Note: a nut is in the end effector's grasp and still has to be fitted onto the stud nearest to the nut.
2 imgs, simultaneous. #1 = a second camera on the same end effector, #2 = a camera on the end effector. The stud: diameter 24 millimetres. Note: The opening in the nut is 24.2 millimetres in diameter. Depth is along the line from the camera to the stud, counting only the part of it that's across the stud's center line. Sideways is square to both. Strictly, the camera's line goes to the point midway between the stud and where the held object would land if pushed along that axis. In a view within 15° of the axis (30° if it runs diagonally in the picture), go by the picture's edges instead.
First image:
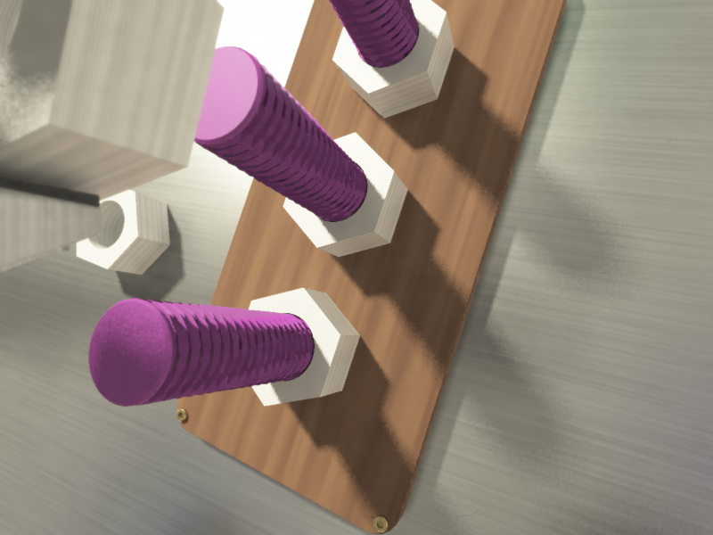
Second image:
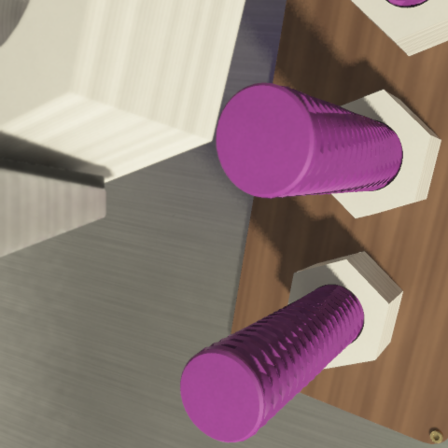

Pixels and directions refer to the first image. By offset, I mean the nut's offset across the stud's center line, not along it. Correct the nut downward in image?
No
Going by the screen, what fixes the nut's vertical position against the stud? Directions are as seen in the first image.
Bring it higher
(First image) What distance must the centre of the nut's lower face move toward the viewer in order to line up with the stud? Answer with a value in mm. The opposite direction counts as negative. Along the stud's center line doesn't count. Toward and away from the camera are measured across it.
-10.4
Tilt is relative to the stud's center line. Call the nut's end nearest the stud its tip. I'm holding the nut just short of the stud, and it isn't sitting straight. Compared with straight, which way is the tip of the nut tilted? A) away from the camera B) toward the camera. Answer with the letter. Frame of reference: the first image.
A
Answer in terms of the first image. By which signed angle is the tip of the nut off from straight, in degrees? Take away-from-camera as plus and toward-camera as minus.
+6°
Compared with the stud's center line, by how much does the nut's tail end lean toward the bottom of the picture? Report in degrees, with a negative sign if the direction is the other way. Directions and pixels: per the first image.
6
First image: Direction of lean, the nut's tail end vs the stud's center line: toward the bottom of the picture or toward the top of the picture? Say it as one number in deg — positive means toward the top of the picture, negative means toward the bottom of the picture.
-6
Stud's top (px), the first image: [215, 92]
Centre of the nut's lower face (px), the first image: [108, 70]
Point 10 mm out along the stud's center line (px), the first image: [183, 67]
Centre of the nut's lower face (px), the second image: [125, 39]
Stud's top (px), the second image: [261, 140]
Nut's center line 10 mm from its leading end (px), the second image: [59, 4]
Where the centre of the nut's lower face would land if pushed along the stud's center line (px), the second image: [240, 78]
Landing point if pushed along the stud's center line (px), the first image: [223, 145]
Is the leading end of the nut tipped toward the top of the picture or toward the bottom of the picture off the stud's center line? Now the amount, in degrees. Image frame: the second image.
Down, 8°
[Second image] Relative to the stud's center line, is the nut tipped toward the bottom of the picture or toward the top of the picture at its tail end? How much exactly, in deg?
Up, 8°
